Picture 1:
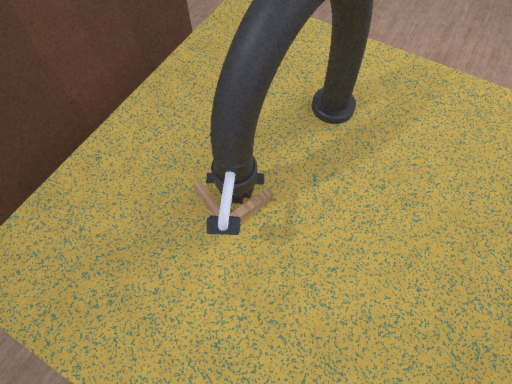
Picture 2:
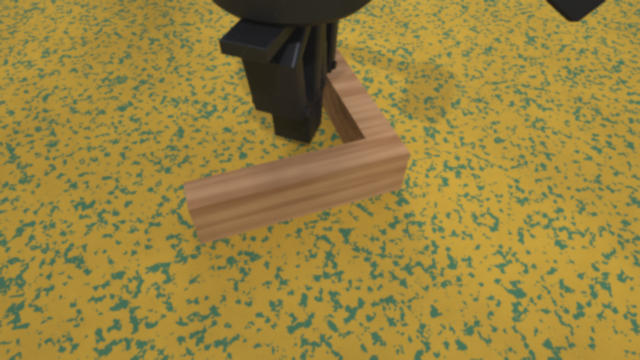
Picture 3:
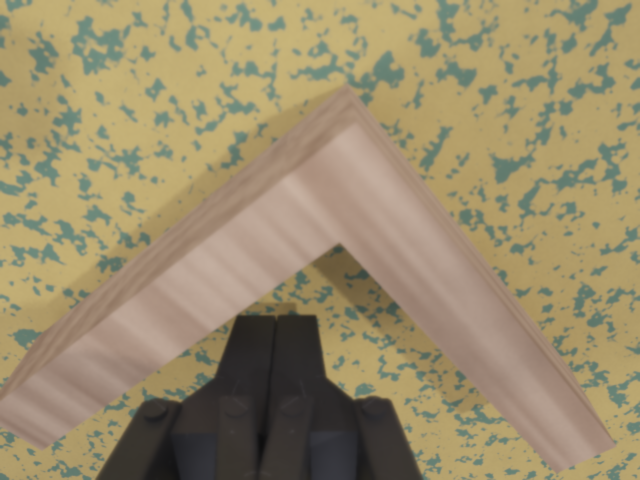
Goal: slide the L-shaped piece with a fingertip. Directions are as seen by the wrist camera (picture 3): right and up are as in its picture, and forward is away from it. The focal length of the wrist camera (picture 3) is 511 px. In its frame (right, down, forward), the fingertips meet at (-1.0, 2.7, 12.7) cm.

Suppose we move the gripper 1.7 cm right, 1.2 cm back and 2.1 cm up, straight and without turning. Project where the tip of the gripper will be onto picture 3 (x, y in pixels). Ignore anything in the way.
(349, 267)

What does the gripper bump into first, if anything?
The L-shaped piece

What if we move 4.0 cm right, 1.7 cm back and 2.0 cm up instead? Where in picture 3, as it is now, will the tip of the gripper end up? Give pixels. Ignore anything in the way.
(456, 269)
